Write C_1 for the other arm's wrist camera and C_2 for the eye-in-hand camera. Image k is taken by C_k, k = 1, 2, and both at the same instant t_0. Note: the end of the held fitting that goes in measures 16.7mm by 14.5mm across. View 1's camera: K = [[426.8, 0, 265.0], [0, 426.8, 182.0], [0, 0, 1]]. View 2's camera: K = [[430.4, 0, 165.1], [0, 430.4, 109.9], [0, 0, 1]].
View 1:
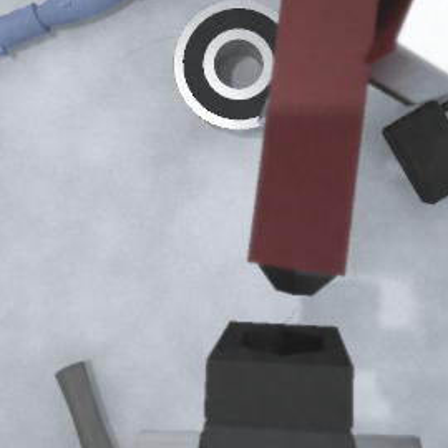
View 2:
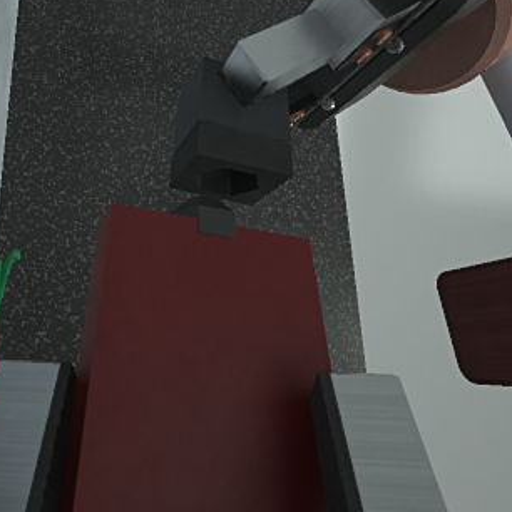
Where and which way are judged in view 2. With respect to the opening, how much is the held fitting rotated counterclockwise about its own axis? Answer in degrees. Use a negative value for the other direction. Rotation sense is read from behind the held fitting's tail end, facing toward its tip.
-2.2
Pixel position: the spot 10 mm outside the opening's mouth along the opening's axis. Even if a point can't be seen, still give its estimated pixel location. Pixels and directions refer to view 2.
[226, 221]
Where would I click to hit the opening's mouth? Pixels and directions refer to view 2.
[227, 182]
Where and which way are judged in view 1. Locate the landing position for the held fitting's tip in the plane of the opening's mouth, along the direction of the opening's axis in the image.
[293, 331]
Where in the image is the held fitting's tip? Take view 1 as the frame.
[294, 291]
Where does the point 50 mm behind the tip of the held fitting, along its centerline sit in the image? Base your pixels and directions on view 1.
[326, 37]
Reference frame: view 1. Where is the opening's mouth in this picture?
[281, 340]
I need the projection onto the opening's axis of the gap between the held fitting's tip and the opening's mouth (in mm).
7 mm
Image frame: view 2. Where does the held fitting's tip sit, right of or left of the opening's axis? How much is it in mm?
left, 6 mm
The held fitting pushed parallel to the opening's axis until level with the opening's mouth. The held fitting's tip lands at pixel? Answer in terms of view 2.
[204, 173]
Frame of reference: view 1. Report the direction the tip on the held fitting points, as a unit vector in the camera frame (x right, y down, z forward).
[-0.13, 0.99, -0.05]
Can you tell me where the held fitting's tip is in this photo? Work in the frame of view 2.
[203, 202]
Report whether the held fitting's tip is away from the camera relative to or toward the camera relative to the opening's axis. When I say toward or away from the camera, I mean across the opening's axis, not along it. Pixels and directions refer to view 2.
toward
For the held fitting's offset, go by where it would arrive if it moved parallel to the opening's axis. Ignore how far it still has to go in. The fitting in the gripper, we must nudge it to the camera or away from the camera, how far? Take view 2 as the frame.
Away from the camera, 4 mm.
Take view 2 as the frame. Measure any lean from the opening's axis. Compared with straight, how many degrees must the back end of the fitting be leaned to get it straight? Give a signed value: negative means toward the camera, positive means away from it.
+4.4°
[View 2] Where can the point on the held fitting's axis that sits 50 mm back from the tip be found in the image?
[207, 487]
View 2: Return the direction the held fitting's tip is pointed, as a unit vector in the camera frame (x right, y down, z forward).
[0.04, -0.79, 0.61]
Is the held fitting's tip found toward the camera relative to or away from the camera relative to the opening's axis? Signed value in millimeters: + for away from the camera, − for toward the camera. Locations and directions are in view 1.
7
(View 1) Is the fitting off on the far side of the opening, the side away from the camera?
Yes
